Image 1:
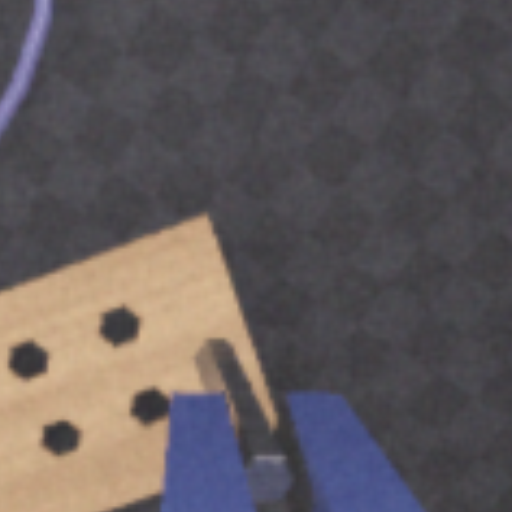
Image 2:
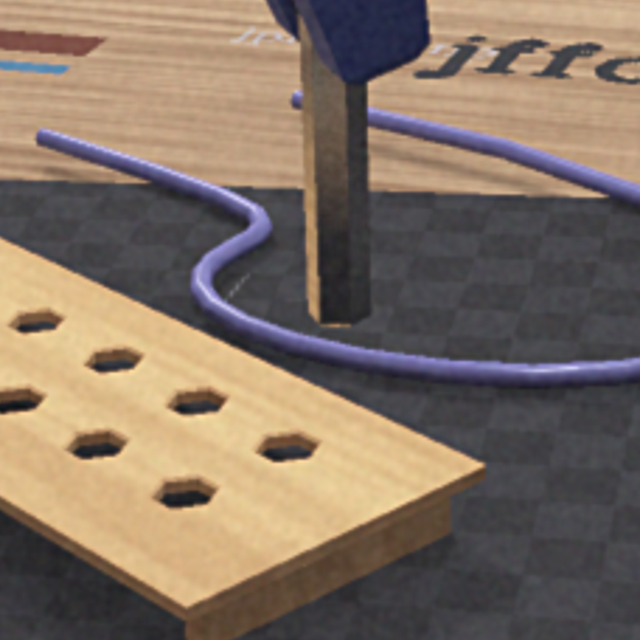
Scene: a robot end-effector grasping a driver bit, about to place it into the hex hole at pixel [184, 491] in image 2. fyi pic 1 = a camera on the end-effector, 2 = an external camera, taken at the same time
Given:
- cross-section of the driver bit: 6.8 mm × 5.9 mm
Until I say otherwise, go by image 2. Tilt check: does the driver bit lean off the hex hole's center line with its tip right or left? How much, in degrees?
0°
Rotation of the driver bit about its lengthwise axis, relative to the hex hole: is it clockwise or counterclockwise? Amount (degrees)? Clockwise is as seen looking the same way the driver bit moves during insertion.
22° clockwise
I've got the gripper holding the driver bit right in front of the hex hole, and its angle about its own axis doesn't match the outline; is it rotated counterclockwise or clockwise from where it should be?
It's rotated 22° clockwise from where it should be.
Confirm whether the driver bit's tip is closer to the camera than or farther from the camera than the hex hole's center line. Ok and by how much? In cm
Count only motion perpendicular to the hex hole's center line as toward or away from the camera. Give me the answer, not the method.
0.2 cm closer
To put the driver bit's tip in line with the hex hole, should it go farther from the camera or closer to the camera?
farther
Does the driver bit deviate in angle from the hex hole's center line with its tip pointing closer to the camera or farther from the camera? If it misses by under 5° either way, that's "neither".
neither
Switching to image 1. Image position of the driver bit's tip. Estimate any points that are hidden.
(215, 357)
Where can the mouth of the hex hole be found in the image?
(151, 407)
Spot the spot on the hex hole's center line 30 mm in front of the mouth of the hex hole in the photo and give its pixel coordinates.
(167, 481)
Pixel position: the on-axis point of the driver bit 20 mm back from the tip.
(236, 406)
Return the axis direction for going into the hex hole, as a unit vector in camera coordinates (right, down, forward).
[0.02, -0.37, 0.93]
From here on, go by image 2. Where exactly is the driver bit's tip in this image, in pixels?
(339, 316)
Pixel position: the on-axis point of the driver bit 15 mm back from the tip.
(336, 186)
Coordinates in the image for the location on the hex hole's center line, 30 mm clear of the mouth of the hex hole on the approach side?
(169, 247)
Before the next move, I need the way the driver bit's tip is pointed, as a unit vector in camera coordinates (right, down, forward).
[0.09, 0.87, 0.49]
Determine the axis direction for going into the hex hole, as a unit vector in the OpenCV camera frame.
[0.09, 0.87, 0.49]
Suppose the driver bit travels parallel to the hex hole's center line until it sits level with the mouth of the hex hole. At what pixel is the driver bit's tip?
(344, 492)
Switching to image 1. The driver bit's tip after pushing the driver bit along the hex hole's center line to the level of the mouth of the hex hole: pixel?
(198, 315)
